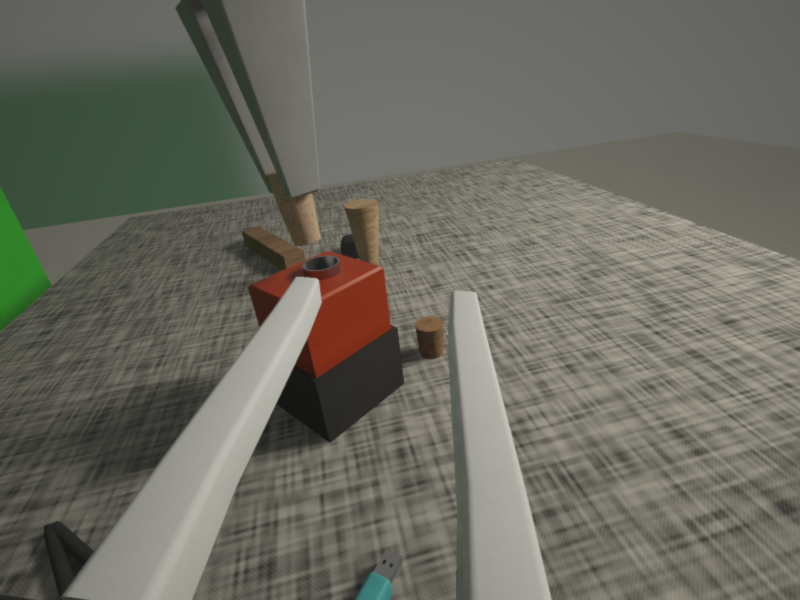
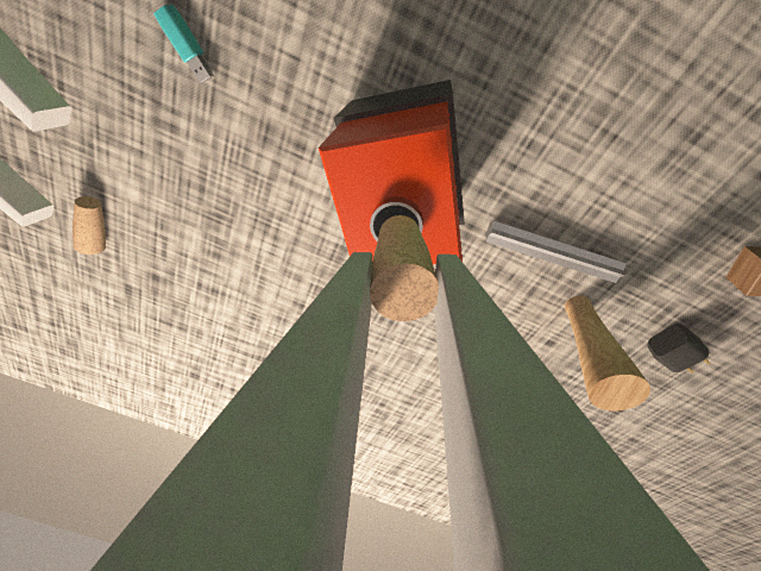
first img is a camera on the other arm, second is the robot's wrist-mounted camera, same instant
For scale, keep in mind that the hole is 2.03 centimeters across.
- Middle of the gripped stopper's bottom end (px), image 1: (307, 241)
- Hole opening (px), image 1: (321, 263)
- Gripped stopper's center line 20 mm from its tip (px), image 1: (297, 208)
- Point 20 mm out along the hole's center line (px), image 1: (314, 231)
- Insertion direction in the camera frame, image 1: [0.10, 0.88, 0.46]
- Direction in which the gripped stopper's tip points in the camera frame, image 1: [0.21, 0.90, 0.39]
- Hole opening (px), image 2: (396, 226)
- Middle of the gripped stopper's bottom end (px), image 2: (399, 234)
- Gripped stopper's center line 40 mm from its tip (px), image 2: (404, 290)
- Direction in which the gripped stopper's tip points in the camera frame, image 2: [0.01, -0.54, 0.84]
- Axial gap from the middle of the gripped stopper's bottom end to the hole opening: 0.0149 m
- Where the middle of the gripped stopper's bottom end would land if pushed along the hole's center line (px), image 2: (402, 217)
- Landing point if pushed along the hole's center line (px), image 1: (312, 264)
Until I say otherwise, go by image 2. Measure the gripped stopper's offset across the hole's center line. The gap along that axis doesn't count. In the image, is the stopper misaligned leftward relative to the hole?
No
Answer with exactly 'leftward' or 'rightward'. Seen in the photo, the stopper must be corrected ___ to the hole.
leftward
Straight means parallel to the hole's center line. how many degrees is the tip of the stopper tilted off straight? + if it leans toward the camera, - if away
-4°
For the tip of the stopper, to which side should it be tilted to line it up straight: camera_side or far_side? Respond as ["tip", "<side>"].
["tip", "camera_side"]
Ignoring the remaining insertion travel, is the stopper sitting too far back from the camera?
No.
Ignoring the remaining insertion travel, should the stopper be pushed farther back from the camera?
Yes.
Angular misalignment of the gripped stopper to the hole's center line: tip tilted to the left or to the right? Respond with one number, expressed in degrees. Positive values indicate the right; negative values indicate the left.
-6
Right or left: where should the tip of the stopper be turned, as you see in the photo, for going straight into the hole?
right
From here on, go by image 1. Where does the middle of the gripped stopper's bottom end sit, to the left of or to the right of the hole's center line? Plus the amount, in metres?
Left, 0.0052 m
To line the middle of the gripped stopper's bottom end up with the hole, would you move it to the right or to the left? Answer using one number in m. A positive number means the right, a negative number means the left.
0.0052
